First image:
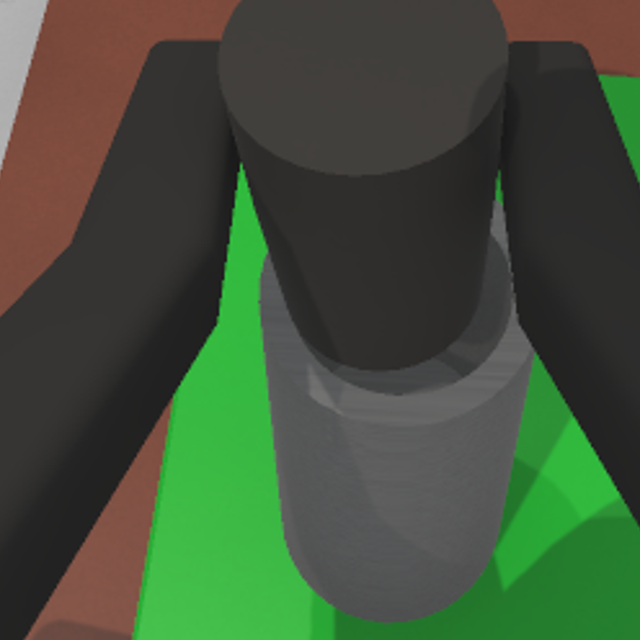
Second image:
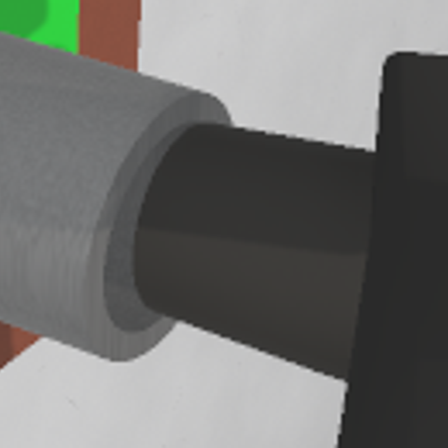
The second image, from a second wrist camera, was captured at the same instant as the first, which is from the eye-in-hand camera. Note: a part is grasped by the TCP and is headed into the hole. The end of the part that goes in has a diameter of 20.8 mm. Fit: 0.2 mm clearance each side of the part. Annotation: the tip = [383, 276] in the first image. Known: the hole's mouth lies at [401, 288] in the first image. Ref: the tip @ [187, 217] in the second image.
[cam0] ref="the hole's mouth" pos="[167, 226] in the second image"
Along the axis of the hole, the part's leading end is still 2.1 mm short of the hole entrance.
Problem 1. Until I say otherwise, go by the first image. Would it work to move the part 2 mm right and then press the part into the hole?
Not yet. Tilt the part's tail end 3.2° right, pivoting on its tip. Then make that move, and push it straight in.
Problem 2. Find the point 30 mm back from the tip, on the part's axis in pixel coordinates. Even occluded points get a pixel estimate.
[367, 91]
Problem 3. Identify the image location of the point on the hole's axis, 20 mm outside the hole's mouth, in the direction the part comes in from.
[406, 175]
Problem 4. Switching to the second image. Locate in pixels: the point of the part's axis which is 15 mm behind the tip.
[329, 255]
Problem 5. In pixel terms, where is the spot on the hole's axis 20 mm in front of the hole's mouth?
[355, 288]
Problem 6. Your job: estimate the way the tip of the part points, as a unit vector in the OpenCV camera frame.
[-0.94, -0.20, 0.28]
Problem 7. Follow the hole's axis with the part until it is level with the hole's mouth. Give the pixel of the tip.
[167, 210]
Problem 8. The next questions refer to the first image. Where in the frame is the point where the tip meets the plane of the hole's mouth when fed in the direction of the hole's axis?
[382, 287]
